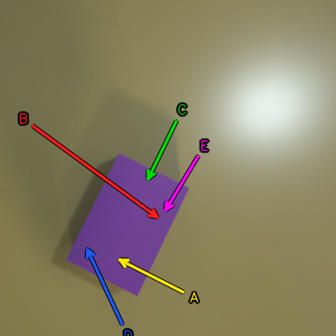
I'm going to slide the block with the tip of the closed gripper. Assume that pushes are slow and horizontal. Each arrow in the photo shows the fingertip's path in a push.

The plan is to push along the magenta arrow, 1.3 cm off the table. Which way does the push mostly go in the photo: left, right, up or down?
down

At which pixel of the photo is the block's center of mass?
(127, 220)

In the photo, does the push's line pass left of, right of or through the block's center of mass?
Right of it

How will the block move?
It slides, and turns clockwise by about 15° (seen from above).
